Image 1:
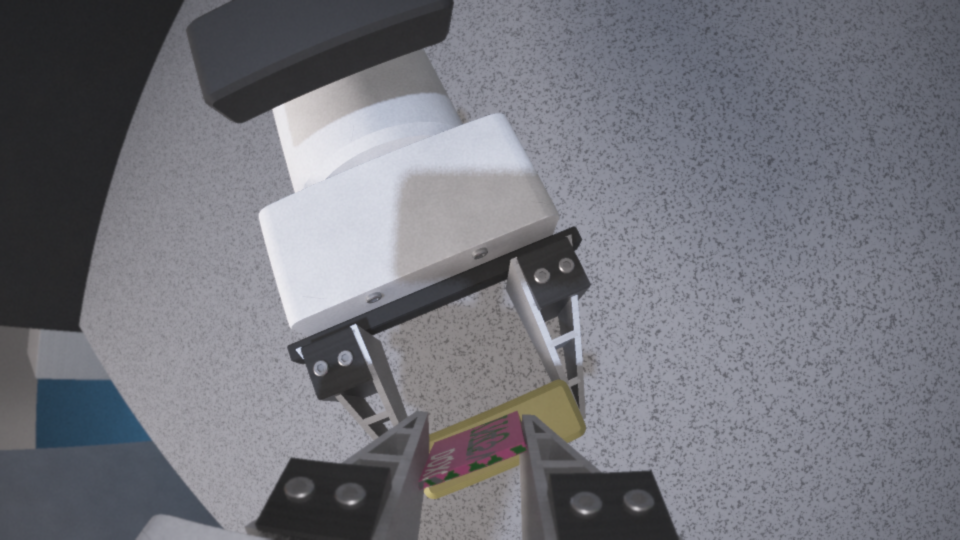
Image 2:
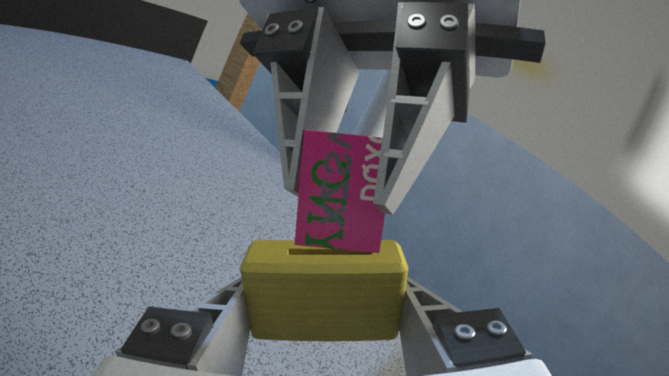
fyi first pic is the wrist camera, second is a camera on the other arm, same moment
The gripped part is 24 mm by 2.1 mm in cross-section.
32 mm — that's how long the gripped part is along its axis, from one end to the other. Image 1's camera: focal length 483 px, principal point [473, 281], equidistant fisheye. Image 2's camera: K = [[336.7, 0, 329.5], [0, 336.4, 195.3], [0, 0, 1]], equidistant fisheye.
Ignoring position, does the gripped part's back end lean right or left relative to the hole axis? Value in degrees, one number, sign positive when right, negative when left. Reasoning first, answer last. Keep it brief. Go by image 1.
Leading end at [477, 430]
30 mm back along its center line: [471, 464]
If it were straight, that would be at [474, 435]
The difference has a component of 3.0 px left
At about 4.84 px/mm, that's 3.0 / 4.84 = 0.6 mm
Its back end leans asin(0.6 / 30) = 1° that way, so its leading end points right
=> -1
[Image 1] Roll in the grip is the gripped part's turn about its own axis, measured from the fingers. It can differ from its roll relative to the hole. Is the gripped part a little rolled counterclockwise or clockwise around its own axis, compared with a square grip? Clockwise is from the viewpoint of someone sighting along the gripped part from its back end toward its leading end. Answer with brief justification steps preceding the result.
Across its leading end, its midline runs from [436, 445] to [518, 413]
Square in the fingers, that would run from [432, 428] to [521, 431]
So it's rolled about 24° counterclockwise
=> Counterclockwise
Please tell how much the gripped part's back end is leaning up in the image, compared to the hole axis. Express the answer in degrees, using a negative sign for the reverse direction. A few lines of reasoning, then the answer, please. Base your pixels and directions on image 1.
Leading end at [477, 430]
30 mm back along its center line: [471, 464]
If it were straight, that would be at [474, 435]
The difference has a component of 29.8 px down in the image
At about 4.73 px/mm, that's 29.8 / 4.73 = 6.3 mm
Its back end leans asin(6.3 / 30) = 12° that way, so its leading end points up in the image
=> -12
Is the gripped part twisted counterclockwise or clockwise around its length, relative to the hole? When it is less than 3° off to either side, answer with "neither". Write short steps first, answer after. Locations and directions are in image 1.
Across its leading end, its midline runs from [436, 445] to [518, 413]
Matched to the hole, that would run from [436, 446] to [518, 412]
So it's rolled about 1° clockwise
=> neither
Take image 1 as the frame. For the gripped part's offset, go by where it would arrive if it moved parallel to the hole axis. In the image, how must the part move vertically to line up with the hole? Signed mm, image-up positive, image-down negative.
-3.6 mm
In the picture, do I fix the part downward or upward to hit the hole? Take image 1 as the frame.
Fix it downward in the picture.
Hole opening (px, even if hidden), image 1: [490, 442]
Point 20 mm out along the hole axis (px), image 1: [491, 447]
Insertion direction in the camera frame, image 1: [0.02, 0.27, 0.96]
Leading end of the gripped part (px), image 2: [337, 248]
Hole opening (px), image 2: [329, 251]
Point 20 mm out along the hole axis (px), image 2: [329, 189]
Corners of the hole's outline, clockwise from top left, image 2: [288, 248], [371, 248], [372, 254], [287, 254]
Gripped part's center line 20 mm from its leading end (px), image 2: [344, 178]
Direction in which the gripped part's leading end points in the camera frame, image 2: [-0.10, 0.98, 0.18]
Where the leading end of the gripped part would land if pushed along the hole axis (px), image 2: [336, 260]
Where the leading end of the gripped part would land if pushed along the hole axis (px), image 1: [477, 429]
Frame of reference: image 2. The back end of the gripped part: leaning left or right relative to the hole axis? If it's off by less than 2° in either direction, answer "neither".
Right
